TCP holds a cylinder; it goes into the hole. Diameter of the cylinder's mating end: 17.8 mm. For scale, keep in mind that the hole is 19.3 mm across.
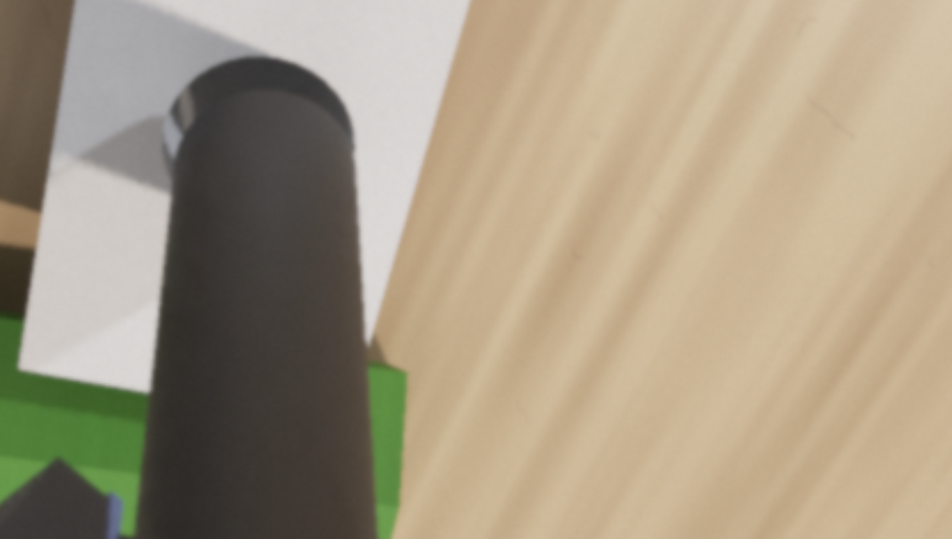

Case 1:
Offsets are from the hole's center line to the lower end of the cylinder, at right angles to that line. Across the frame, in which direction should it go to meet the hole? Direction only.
left
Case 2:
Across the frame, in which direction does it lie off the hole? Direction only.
right
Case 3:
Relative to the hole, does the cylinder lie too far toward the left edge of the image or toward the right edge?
It lies too far toward the right edge.
